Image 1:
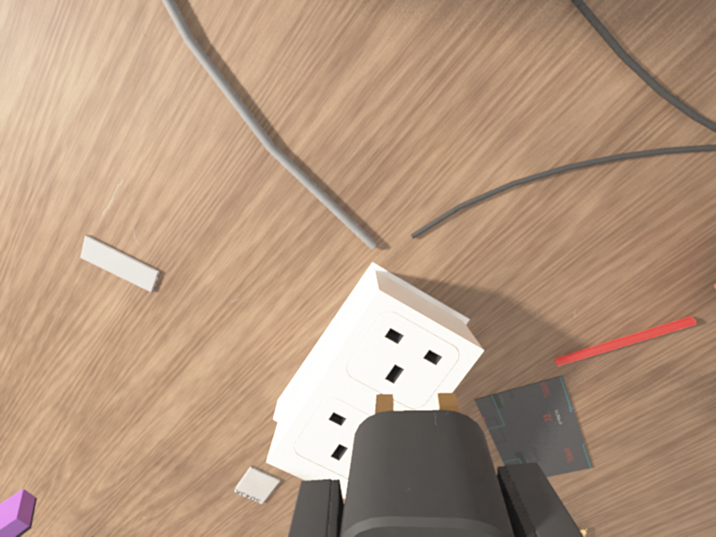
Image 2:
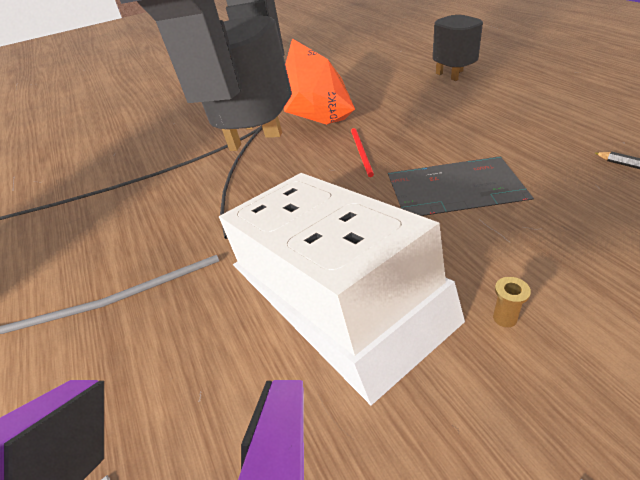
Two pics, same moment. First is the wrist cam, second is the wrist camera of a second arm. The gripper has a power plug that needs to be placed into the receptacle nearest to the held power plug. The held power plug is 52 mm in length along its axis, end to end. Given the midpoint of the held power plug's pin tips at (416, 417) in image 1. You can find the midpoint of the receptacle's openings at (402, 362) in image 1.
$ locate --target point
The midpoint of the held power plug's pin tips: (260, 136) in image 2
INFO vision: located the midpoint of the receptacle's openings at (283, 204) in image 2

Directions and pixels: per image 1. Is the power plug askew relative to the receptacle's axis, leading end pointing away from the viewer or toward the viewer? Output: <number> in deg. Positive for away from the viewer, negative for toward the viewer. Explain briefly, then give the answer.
If it were straight, the power plug would be seen about 39° from end-on
It's seen about 43° from end-on
Its tail end leans 43 - 39 = 4° away from the viewer, so its leading end points toward the viewer
Final answer: -4
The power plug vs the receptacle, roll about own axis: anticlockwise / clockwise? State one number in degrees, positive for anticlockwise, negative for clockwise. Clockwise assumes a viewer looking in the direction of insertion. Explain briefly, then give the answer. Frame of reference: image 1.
Across its leading end, its midline runs from (378, 417) to (455, 416)
Matched to the receptacle, that would run from (384, 399) to (448, 434)
So it's rolled about 37° anticlockwise
Final answer: 37
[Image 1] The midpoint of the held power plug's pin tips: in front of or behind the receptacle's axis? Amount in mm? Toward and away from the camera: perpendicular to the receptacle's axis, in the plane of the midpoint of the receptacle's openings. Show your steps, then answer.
Image 1: leading end at (416, 417), receptacle at (402, 362)
Image 2: leading end at (260, 136), receptacle at (283, 204)
Let g be the gap along the axis, d the offset away from image 1's camera, and s the offset to the right in image 1
s ≈ 0.0 mm
In image 1 it looks 20.4 mm out along the axis: 0.51 g + 0.86 d = 20.4
In image 2 it looks 36.6 mm out along the axis: 0.9 g - 0.15 d + 0.41 s = 36.6
Solving: g = 40.6 mm, d = -0.4 mm
Final answer: in front, 0.4 mm
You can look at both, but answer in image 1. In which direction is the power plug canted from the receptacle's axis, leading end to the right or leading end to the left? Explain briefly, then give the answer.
Leading end at (416, 417)
30 mm back along its center line: (421, 492)
If it were straight, that would be at (433, 485)
The difference has a component of 13.5 px to the left
At about 3.4 px/mm, that's 13.5 / 3.4 = 4.0 mm
Its tail end leans asin(4.0 / 30) = 8° that way, so its leading end points to the right
Final answer: right
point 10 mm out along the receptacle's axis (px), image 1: (405, 373)
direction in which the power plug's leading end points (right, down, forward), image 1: [0.10, -0.35, 0.93]
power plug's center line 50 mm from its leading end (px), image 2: (229, 35)
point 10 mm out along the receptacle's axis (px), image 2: (278, 188)
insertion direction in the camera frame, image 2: [0.23, 0.83, 0.52]
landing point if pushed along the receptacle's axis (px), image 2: (282, 204)
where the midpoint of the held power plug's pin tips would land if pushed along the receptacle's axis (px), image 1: (402, 361)
